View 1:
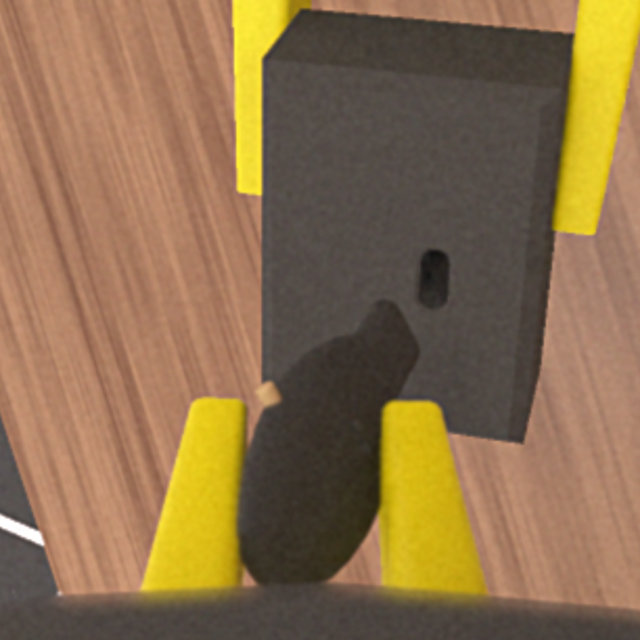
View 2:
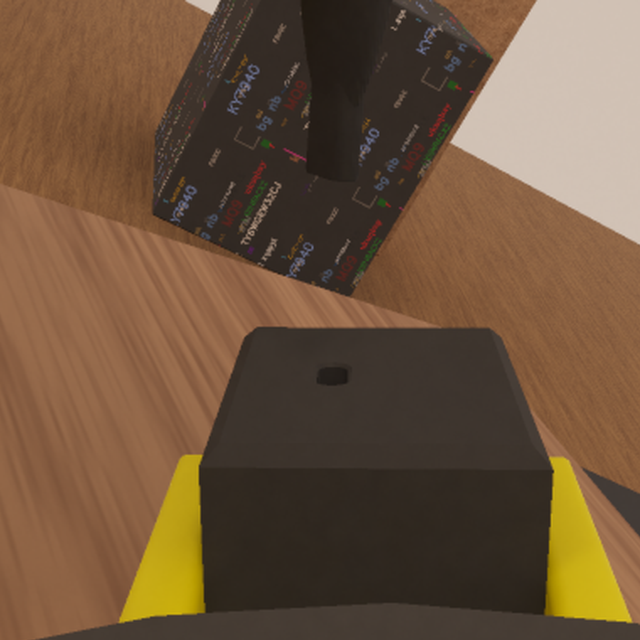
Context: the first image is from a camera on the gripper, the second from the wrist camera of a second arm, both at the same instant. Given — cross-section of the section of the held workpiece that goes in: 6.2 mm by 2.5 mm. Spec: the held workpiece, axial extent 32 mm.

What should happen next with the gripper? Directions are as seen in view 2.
Swing the held workpiece's tail end 4 degrees left, pivoting on its leading end. Turn it 31 degrees clockwise, as seen from its tail end. Move the held workpiece 5 mm farther from the camera. Then guide it straight in.

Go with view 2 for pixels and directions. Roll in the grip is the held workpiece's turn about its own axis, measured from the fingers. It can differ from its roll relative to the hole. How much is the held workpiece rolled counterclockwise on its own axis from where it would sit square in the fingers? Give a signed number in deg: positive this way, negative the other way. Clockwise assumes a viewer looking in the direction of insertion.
+31
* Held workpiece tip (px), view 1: [396, 329]
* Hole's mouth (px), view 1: [433, 281]
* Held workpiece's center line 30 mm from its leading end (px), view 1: [272, 548]
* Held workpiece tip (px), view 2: [331, 176]
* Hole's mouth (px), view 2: [332, 373]
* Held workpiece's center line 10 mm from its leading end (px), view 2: [340, 49]
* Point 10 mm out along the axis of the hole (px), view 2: [332, 265]
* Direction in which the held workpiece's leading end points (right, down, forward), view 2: [-0.07, 0.94, 0.34]
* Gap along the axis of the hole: 19 mm
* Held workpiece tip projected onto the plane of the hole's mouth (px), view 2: [332, 391]
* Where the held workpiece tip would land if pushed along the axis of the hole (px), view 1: [435, 230]

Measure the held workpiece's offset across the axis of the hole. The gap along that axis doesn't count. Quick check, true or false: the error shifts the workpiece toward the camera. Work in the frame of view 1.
True

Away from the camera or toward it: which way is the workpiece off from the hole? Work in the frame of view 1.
toward
